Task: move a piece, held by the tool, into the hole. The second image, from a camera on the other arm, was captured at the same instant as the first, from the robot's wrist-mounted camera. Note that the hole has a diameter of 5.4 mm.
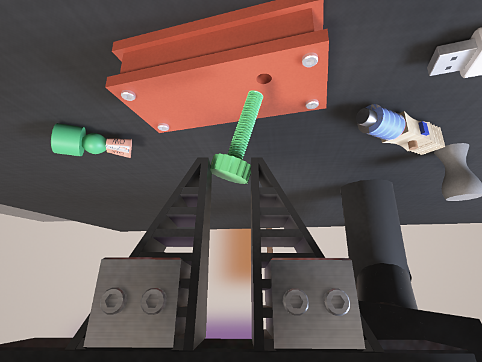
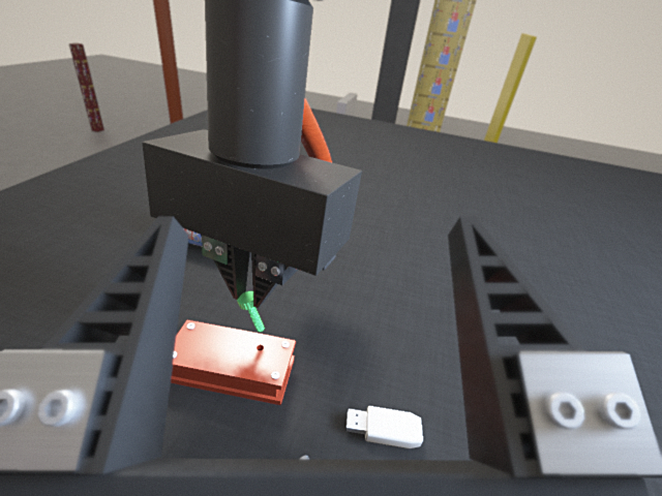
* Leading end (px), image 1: [255, 94]
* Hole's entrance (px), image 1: [263, 78]
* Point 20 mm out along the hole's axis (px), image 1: [265, 131]
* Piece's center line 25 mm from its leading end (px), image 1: [230, 169]
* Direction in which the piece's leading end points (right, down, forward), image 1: [0.30, -0.93, 0.20]
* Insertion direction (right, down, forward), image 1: [0.00, -0.95, 0.31]
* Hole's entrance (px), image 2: [260, 347]
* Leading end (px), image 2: [260, 329]
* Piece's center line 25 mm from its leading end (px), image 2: [247, 300]
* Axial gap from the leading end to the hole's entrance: 10 mm
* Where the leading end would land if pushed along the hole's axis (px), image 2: [260, 339]
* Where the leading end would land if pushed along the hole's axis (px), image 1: [255, 67]
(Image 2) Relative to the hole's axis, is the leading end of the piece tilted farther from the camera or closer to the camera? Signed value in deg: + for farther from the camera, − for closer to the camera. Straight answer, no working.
-5.5
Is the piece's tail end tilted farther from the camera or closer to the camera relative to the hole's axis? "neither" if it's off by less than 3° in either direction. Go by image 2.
Farther
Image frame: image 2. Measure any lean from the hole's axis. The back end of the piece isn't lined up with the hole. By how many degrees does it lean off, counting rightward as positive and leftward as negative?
-17.9°
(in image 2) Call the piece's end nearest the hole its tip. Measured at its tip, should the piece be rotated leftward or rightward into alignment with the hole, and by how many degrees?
Leftward, 17.9°
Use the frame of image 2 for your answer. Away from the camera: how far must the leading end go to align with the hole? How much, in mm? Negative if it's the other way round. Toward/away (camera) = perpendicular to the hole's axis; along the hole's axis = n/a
-6
